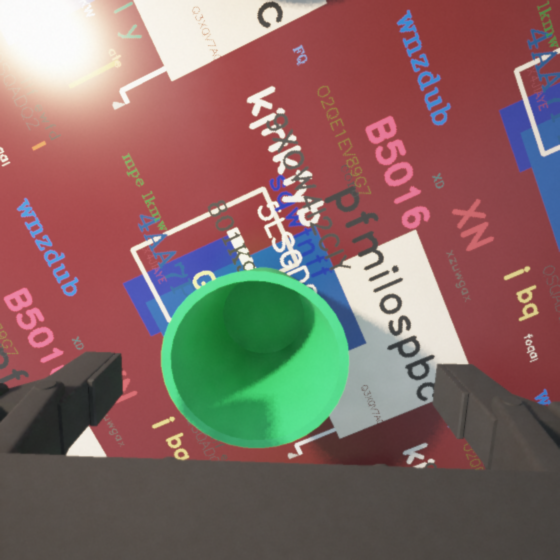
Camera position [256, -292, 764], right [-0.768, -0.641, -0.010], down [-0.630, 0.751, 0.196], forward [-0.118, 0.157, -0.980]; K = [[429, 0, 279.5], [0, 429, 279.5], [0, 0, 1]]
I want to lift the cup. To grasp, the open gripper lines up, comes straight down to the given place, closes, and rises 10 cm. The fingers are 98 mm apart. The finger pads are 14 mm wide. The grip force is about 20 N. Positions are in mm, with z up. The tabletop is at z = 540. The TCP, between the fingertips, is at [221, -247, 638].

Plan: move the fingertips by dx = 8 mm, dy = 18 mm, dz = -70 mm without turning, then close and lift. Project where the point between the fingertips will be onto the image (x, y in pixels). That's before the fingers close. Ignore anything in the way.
[243, 333]

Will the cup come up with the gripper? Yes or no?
Yes
